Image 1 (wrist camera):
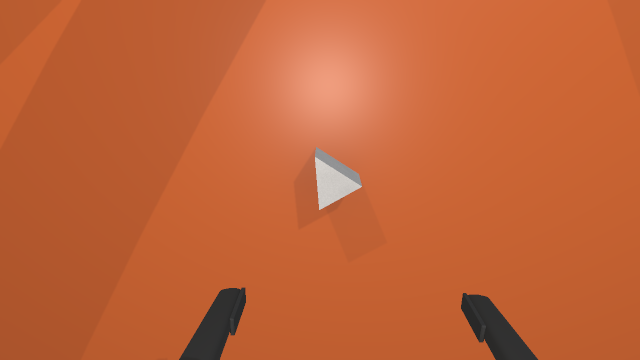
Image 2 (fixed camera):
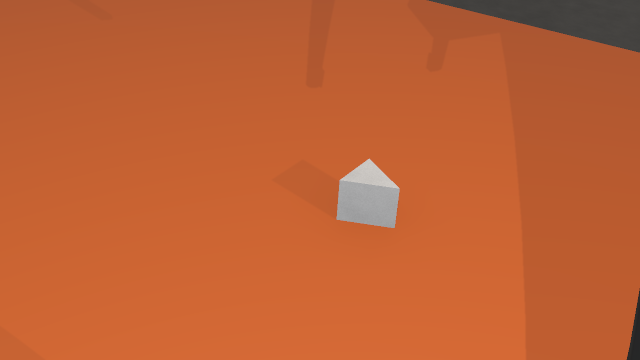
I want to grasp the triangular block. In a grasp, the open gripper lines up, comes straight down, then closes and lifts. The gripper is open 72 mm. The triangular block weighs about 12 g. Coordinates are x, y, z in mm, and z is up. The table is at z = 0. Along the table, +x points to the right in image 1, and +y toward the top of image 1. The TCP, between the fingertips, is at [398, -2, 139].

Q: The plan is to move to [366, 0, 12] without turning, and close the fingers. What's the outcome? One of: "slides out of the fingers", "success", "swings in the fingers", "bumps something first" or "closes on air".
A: bumps something first
